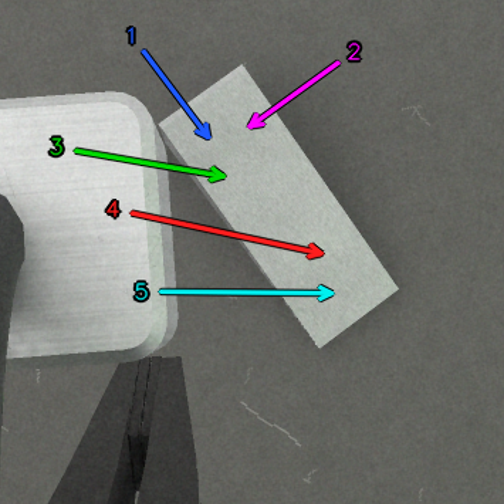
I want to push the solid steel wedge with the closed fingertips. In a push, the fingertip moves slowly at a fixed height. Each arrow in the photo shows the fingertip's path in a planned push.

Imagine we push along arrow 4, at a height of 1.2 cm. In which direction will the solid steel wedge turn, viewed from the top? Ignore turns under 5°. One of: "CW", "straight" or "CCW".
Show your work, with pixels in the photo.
The push goes from (132, 213) to (321, 253).
In the photo, it goes mostly right.
The center of mass is at (259, 183).
The push's line passes below the center of mass.
Pushing right, below the center of mass, turns it counterclockwise.
Answer: CCW
